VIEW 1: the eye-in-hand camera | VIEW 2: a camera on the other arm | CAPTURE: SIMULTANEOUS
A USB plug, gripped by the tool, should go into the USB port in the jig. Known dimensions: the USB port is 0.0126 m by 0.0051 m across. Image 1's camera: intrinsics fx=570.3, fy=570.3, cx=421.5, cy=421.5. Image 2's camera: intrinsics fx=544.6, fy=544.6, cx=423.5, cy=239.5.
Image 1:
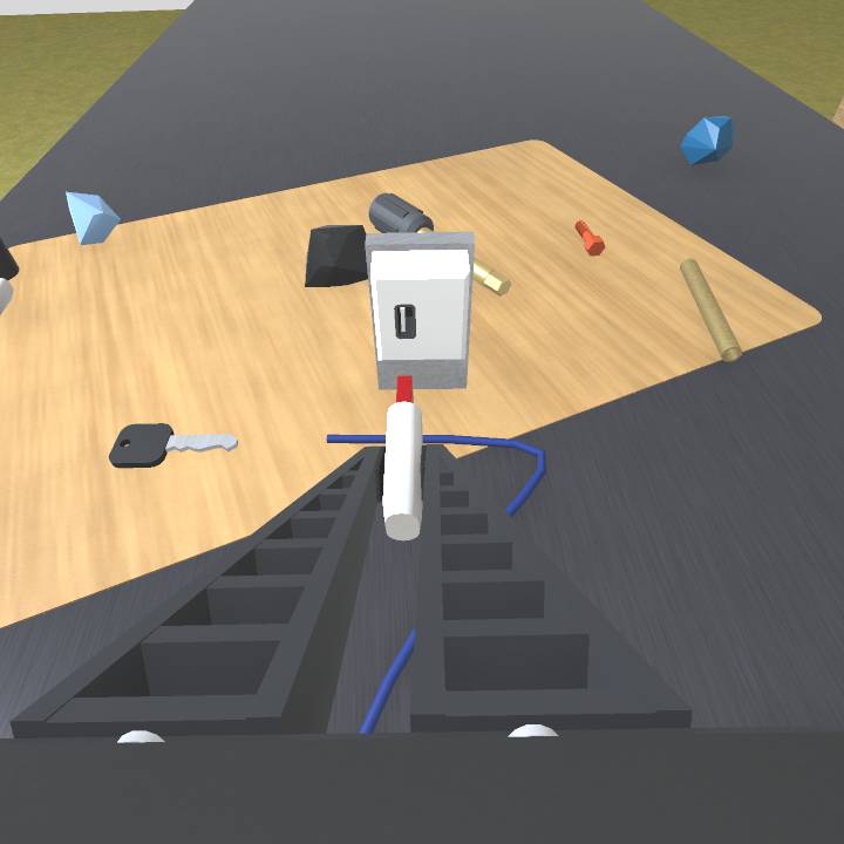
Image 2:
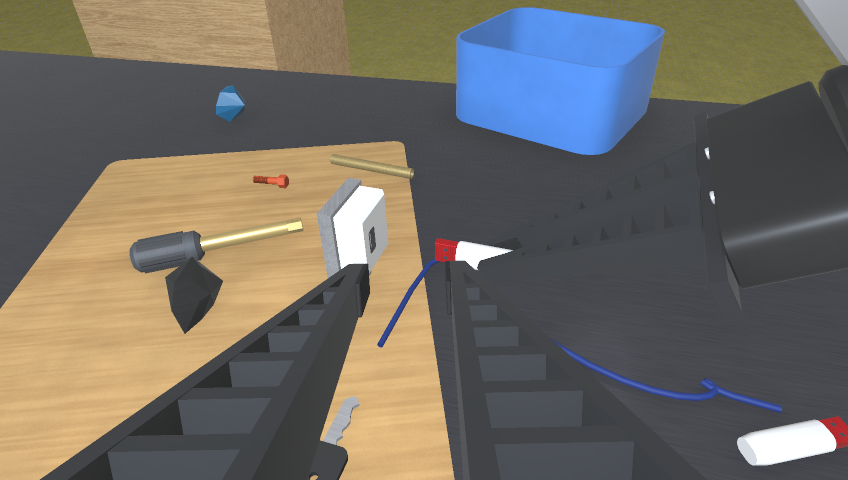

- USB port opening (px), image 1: (405, 322)
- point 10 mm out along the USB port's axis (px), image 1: (404, 339)
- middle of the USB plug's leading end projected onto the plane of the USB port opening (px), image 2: (372, 237)
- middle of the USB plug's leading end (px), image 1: (405, 389)
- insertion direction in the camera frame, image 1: [0.00, -0.72, 0.69]
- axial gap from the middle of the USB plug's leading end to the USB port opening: 36.3 mm
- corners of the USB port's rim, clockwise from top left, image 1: (397, 307), (412, 307), (413, 336), (398, 336)
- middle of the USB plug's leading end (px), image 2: (436, 249)
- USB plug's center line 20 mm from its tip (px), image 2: (473, 256)
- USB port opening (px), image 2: (372, 240)
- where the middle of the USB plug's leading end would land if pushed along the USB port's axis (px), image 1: (407, 318)
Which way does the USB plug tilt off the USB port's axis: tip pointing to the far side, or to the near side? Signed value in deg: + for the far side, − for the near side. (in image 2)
0
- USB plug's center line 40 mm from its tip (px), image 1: (403, 495)
